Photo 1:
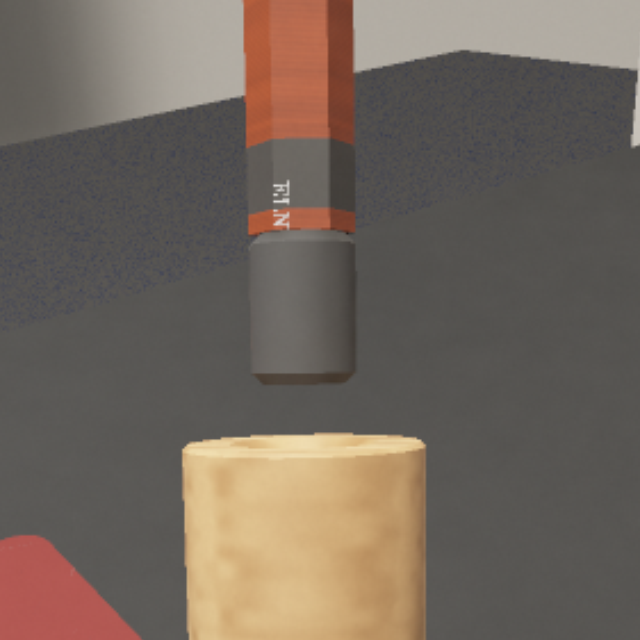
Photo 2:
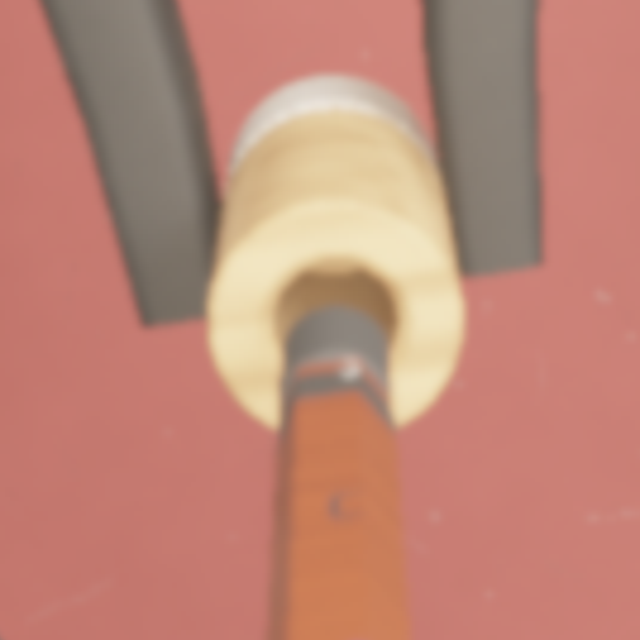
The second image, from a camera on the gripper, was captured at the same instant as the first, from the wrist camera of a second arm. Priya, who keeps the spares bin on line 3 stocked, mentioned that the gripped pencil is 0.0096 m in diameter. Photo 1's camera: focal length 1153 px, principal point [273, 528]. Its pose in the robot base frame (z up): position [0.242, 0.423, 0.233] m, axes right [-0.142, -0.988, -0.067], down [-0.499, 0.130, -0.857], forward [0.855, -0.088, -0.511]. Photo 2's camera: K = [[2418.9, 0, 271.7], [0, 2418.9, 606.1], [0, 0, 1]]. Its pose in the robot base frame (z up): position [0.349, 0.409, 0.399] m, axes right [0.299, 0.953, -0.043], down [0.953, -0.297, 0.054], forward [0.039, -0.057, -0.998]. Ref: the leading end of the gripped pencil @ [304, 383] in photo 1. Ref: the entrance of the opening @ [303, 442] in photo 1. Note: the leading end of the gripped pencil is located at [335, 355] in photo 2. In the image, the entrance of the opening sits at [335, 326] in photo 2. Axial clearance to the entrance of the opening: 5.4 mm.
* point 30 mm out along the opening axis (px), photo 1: [297, 99]
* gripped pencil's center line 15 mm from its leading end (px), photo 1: [301, 214]
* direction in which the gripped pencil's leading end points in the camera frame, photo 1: [0.02, 0.99, 0.15]
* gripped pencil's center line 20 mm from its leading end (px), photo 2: [335, 441]
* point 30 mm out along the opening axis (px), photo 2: [337, 453]
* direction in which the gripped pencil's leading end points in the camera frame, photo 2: [0.02, -0.43, 0.90]
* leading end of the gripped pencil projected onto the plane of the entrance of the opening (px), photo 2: [334, 335]
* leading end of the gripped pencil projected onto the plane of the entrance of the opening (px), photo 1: [305, 442]

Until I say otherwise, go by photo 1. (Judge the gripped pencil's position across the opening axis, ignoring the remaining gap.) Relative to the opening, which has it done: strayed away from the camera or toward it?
away

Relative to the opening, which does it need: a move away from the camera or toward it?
toward
